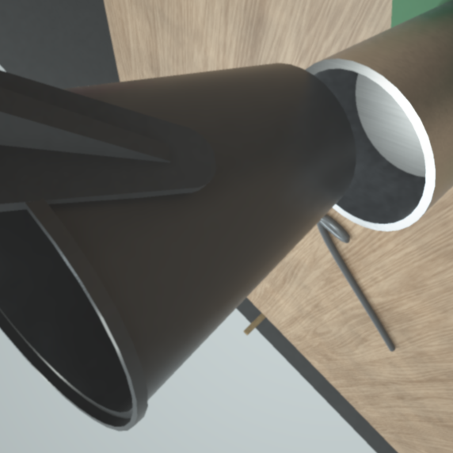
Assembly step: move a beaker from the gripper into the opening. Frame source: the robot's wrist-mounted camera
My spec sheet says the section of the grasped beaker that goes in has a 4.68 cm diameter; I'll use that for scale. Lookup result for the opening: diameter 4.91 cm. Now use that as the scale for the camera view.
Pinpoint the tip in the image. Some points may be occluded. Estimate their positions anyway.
(290, 142)
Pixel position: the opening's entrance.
(353, 153)
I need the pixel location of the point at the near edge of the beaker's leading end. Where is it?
(342, 106)
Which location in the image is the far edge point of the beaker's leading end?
(249, 170)
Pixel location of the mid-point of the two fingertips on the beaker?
(150, 221)
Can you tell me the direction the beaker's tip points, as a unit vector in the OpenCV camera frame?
[0.53, -0.45, 0.72]
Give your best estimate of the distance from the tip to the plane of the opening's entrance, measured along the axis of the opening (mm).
6.5 mm
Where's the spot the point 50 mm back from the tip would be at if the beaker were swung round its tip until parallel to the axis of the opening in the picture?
(145, 227)
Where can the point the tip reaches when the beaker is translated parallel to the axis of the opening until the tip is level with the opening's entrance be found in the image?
(304, 133)
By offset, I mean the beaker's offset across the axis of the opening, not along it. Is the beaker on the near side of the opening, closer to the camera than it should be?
No
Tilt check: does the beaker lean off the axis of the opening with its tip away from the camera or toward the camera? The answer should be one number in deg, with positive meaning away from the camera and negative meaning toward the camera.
12
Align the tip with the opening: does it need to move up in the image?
No
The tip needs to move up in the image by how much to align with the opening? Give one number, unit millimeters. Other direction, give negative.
-12.7
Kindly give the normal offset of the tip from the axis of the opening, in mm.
19.7 mm
